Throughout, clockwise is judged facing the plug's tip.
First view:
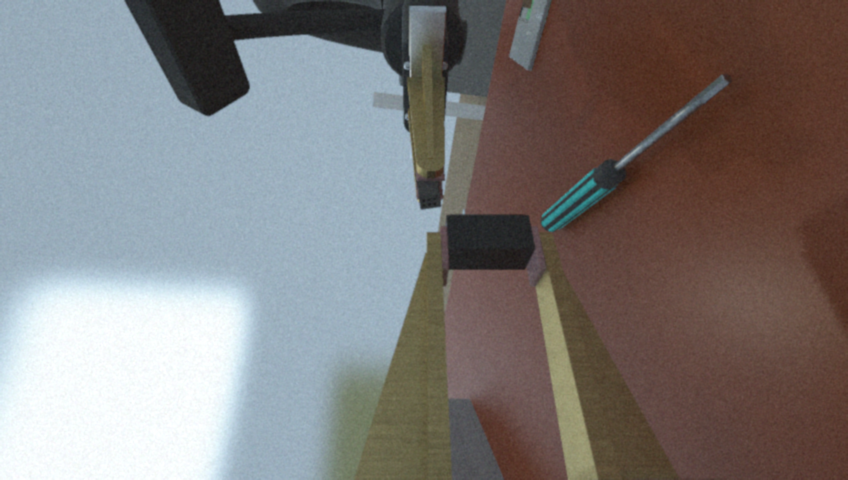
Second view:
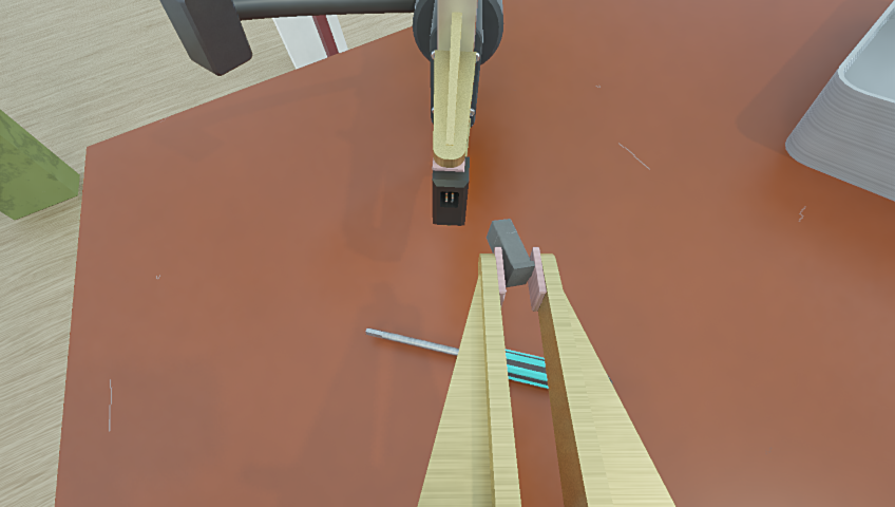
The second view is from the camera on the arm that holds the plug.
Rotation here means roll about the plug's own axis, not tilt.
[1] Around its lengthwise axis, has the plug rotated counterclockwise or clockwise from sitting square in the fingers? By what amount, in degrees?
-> counterclockwise, 8°

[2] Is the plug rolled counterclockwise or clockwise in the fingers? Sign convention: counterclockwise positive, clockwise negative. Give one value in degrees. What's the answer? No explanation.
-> 8
